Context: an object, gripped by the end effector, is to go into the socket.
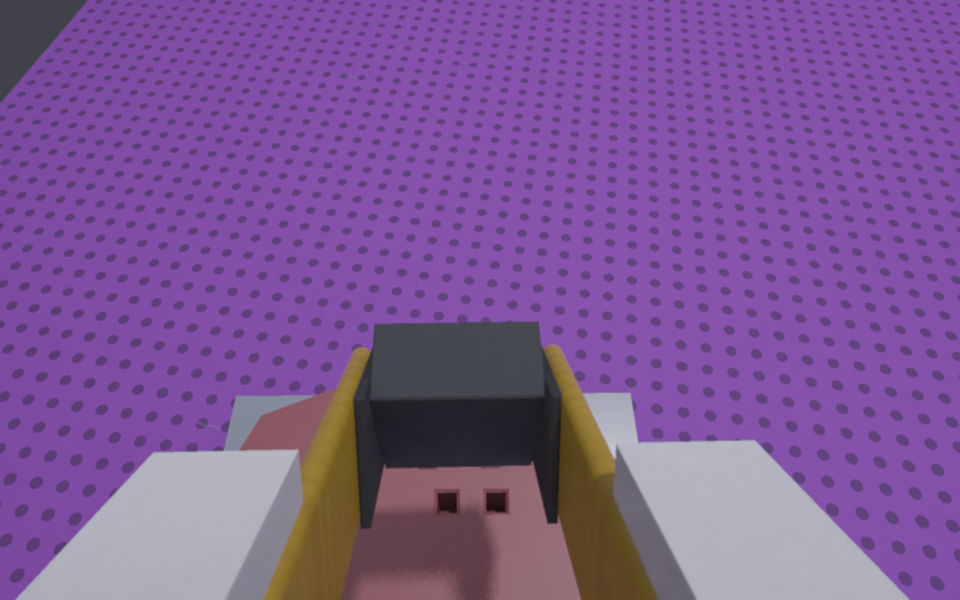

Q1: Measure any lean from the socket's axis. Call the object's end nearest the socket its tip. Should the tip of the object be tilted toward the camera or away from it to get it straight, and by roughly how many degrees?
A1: Away from the camera, 2°
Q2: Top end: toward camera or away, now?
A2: away
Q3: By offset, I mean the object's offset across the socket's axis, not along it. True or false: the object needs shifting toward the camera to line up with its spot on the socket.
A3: False
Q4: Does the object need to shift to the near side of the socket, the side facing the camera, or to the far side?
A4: far
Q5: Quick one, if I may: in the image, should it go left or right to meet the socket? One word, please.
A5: right
